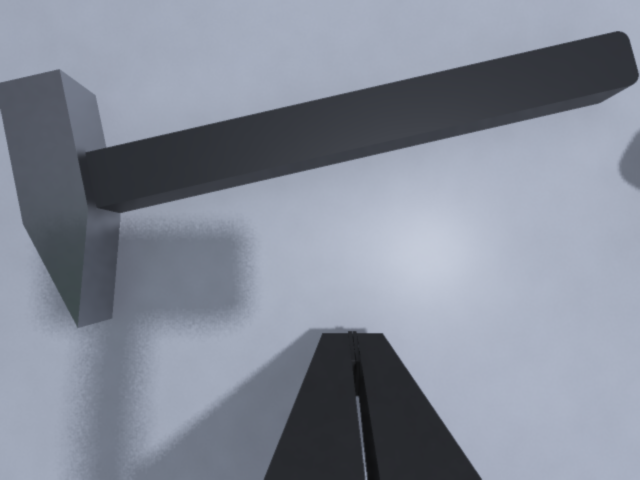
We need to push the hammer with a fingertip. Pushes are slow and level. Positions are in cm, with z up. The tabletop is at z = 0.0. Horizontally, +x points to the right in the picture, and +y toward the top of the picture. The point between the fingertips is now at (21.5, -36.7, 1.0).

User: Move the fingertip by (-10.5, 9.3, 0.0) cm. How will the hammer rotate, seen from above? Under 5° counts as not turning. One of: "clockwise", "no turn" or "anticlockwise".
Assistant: anticlockwise

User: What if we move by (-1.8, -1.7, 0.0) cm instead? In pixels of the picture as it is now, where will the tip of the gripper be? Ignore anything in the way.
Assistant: (295, 401)

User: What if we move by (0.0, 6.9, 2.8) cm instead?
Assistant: (358, 109)

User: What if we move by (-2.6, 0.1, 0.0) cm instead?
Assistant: (272, 344)
